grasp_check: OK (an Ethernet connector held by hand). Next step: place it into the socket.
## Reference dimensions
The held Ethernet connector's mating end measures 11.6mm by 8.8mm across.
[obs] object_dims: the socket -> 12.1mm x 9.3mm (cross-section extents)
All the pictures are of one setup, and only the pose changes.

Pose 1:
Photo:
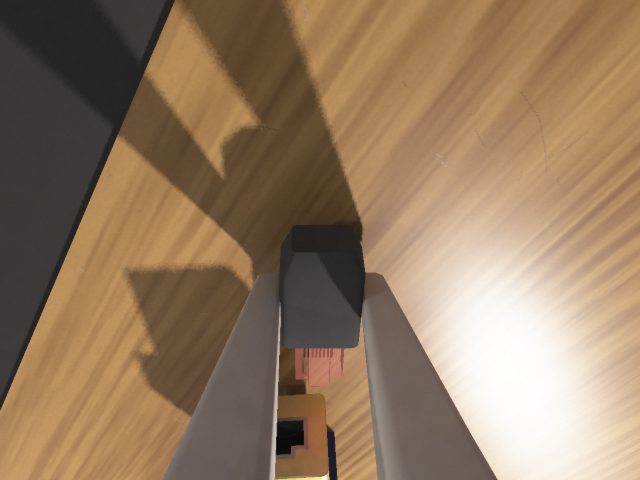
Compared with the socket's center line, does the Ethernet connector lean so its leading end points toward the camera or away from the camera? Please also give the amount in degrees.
0°
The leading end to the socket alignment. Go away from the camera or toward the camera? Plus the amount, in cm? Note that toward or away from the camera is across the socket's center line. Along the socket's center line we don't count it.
Toward, 0.78 cm
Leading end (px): (318, 369)
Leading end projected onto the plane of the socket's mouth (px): (320, 402)
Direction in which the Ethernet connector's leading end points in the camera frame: [-0.02, 0.78, 0.63]
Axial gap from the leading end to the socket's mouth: 1.48 cm

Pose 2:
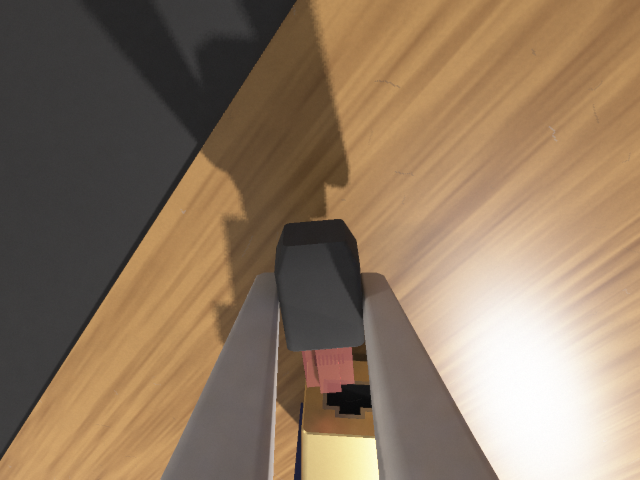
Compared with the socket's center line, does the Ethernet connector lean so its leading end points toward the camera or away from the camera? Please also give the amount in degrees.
Toward, 5°
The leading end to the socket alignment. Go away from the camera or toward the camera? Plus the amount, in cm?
Away, 0.20 cm
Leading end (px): (330, 375)
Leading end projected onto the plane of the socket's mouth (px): (328, 399)
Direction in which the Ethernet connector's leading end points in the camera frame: [0.09, 0.83, 0.55]
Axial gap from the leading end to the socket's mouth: 1.02 cm

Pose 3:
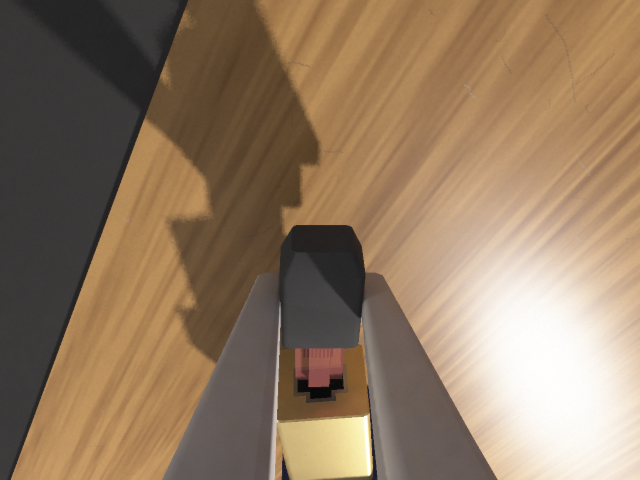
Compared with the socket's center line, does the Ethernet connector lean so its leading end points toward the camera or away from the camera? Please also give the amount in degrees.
Away, 1°
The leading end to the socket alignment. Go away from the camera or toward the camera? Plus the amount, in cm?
Away, 0.19 cm
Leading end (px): (318, 369)
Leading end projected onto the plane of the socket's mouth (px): (320, 385)
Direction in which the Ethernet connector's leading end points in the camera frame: [-0.02, 0.78, 0.63]
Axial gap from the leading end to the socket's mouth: 0.70 cm

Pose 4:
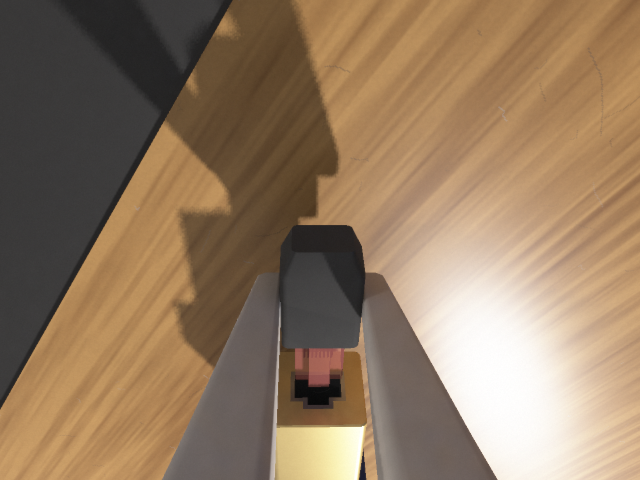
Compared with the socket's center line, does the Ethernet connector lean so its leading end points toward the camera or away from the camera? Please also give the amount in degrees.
0°
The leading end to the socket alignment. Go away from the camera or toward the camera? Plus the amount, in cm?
0.00 cm
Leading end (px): (318, 369)
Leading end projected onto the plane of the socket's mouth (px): (317, 386)
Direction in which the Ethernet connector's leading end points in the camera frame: [-0.02, 0.78, 0.63]
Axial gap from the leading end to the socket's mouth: 0.72 cm

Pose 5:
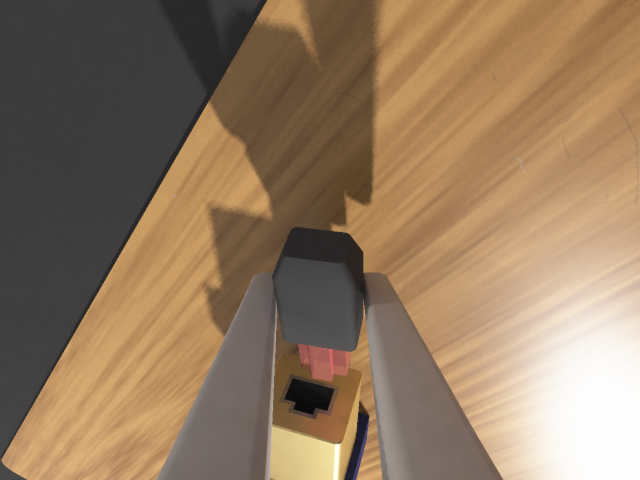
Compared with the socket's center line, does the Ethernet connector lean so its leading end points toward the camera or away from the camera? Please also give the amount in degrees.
Away, 4°
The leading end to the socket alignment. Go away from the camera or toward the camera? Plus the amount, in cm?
Toward, 0.15 cm
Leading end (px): (326, 362)
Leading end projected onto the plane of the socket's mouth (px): (326, 389)
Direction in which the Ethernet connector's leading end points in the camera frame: [0.06, 0.71, 0.70]
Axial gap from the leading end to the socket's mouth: 1.21 cm

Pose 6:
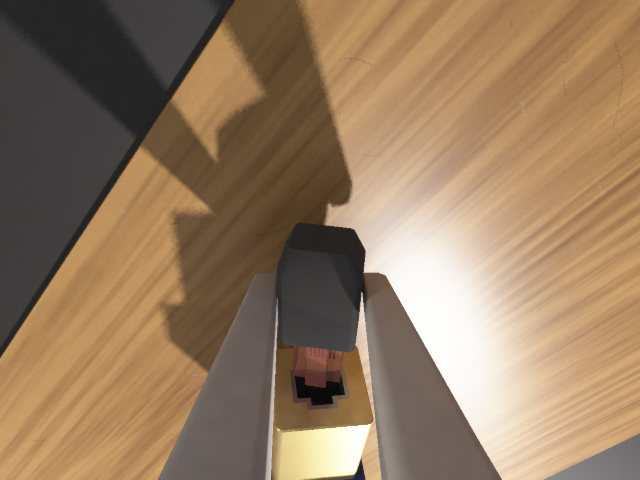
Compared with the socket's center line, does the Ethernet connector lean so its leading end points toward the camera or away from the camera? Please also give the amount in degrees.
Toward, 4°
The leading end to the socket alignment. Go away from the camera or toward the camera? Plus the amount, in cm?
Toward, 0.23 cm
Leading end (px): (318, 369)
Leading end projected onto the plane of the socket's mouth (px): (317, 375)
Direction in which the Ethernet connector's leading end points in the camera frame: [-0.02, 0.78, 0.63]
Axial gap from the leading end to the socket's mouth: 0.31 cm

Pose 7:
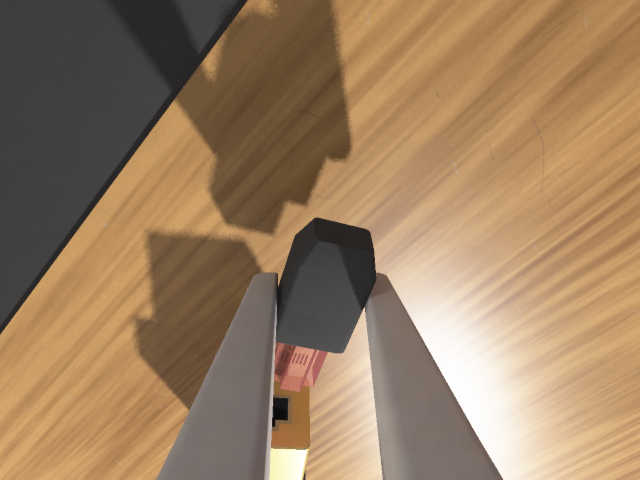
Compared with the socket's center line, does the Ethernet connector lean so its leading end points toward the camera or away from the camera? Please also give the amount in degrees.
Toward, 4°
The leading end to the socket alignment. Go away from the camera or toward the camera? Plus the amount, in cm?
Away, 0.28 cm
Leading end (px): (290, 373)
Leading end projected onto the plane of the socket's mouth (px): (283, 418)
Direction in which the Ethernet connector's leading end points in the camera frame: [-0.29, 0.80, 0.52]
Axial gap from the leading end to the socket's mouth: 1.88 cm

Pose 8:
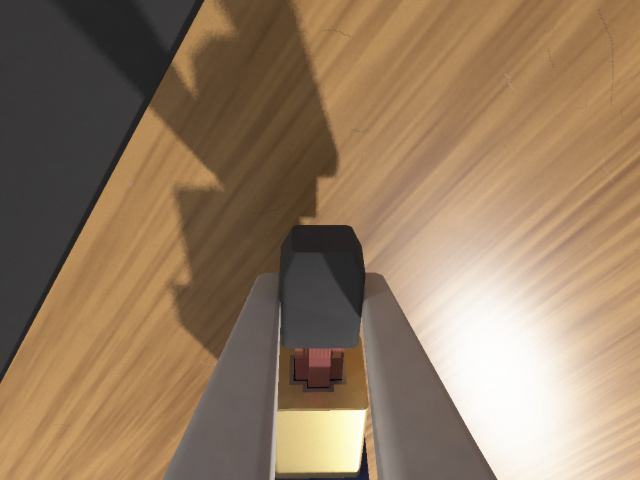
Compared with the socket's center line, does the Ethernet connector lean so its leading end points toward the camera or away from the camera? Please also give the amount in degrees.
0°
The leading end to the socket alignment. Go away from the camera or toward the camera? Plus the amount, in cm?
0.00 cm
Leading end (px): (318, 369)
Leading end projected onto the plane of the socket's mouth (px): (318, 369)
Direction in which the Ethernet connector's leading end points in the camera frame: [-0.02, 0.78, 0.63]
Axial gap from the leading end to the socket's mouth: 0.02 cm
